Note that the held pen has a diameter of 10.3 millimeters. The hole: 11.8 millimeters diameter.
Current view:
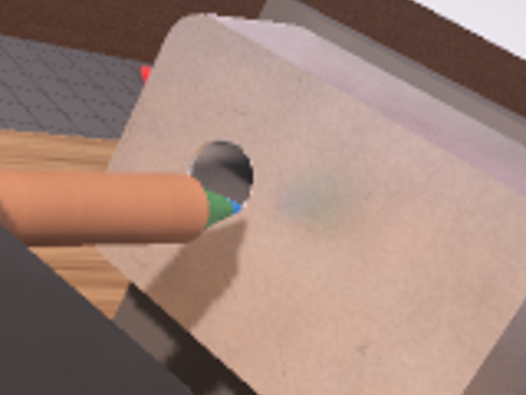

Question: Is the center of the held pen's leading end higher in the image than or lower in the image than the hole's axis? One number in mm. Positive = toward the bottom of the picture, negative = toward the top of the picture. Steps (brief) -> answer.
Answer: Leading end at (238, 208), hole at (219, 178)
Gap along the axis ≈ 4.3 mm
Pushed straight in, it lands at (257, 208)
Its miss has a component of 29.7 px toward the bottom of the picture
Scale that way ≈ 6.4 px/mm
Offset = 29.7 / 6.4 = 4.6 mm
So: 4.6
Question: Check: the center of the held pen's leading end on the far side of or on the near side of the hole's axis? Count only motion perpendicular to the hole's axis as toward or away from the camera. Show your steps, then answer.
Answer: Leading end at (238, 208), hole at (219, 178)
Gap along the axis ≈ 4.3 mm
Pushed straight in, it lands at (257, 208)
Its miss has a component of 37.9 px to the near side
Scale that way ≈ 5.45 px/mm
Offset = 37.9 / 5.45 = 7.0 mm
So: Near side
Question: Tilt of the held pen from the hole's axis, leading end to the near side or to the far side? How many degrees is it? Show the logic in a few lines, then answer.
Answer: If it were straight, the held pen would be seen about 38° from end-on
It's seen about 38° from end-on
Its back end leans 38 - 38 = 0°
So: 0°
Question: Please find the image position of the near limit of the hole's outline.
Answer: (251, 178)
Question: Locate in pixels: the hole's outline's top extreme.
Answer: (218, 141)
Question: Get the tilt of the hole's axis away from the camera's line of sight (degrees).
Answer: 39
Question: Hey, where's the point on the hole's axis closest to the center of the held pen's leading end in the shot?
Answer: (200, 177)
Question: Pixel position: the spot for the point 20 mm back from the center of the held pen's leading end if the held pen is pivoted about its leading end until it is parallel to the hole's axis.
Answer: (145, 208)
